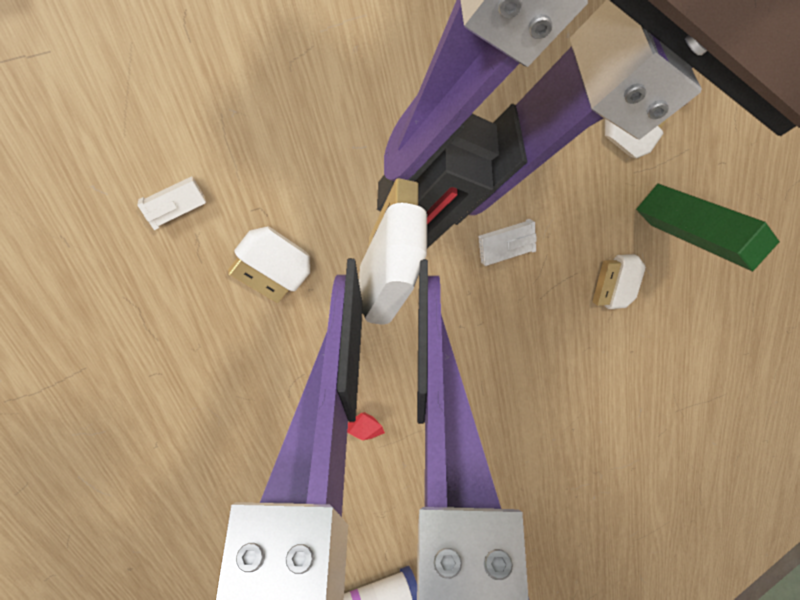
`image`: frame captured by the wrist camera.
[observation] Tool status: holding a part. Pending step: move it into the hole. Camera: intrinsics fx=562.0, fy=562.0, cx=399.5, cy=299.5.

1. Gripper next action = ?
Twist the part 11° clockwise, as seen from its back end. Shift the part 0.0110 m right and 0.0135 m away from the camera. Then guide it straight in.
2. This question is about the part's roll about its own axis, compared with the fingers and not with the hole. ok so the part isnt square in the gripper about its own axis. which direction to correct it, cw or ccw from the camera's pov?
ccw
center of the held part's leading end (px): [391, 211]
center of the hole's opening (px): [433, 216]
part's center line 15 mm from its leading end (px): [389, 263]
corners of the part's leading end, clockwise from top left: [396, 177], [419, 182], [387, 241], [368, 237]
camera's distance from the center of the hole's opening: 15.8 cm
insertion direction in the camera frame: [0.02, -0.88, 0.47]
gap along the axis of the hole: 0.0087 m
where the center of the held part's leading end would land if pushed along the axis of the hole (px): [392, 184]
